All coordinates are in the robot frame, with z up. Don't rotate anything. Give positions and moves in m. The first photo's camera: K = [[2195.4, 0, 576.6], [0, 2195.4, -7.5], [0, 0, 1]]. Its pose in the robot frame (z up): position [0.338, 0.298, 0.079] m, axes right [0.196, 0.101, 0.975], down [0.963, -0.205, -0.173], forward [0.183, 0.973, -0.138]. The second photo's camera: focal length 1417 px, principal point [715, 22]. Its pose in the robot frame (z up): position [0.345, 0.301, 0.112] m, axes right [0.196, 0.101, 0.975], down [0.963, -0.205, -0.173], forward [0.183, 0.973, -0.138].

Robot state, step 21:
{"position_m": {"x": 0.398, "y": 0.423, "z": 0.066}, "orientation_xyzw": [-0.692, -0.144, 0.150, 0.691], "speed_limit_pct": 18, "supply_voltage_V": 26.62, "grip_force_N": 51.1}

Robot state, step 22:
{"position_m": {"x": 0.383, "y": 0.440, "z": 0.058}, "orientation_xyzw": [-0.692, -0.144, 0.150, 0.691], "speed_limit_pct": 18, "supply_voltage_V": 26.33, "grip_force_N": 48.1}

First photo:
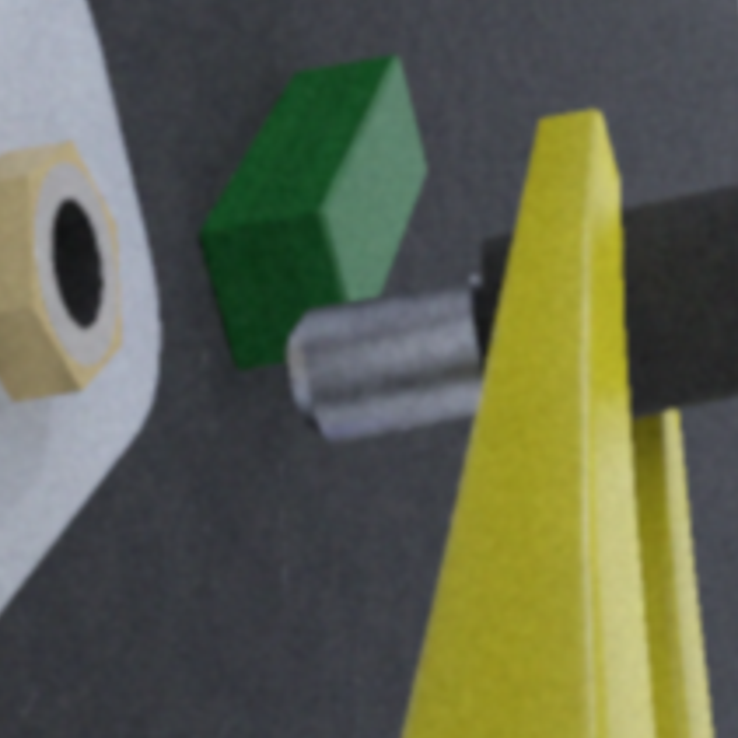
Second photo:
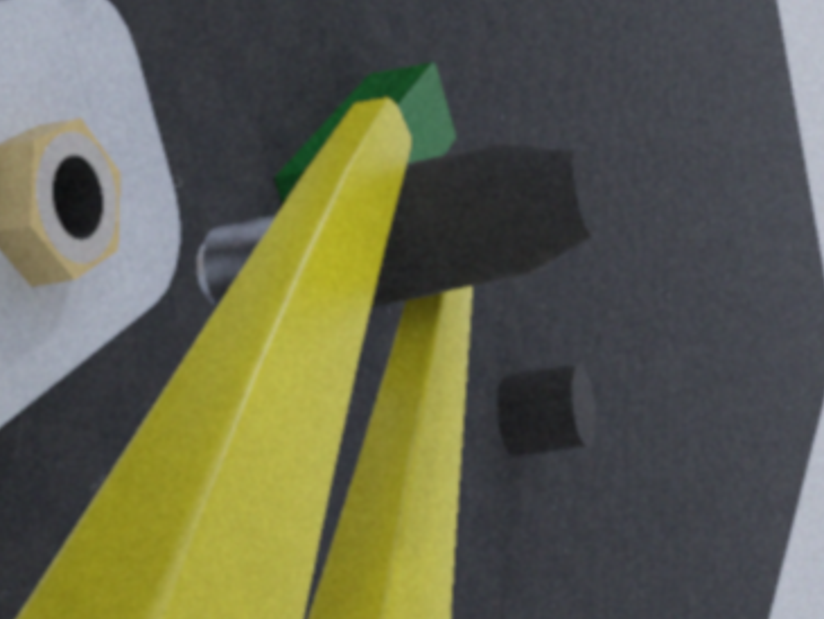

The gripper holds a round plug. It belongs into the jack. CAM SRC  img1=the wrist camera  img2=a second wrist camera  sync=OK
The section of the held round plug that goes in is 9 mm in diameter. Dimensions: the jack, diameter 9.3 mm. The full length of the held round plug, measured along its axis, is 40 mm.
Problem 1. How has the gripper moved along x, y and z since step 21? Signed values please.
{"x": -0.015, "y": 0.017, "z": -0.008}
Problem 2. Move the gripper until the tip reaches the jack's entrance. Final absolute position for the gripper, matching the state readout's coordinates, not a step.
{"x": 0.374, "y": 0.445, "z": 0.043}
